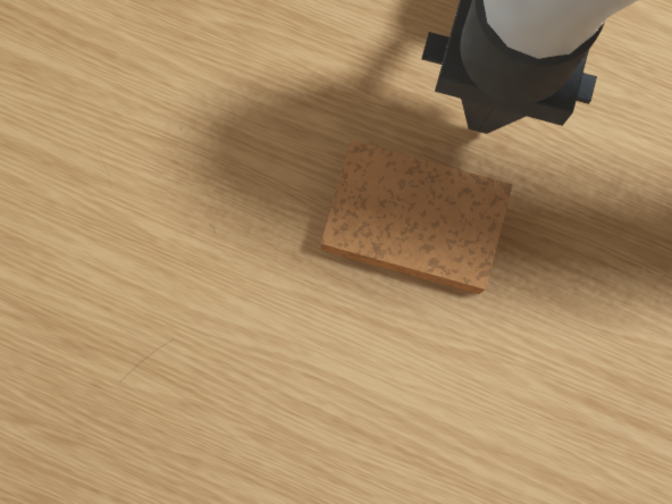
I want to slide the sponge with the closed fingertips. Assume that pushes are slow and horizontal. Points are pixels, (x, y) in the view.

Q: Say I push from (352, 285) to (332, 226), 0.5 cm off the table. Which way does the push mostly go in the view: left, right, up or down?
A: up

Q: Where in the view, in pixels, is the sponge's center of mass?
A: (415, 218)

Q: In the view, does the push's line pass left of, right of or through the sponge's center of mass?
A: Left of it

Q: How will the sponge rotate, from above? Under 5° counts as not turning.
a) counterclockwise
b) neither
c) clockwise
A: c
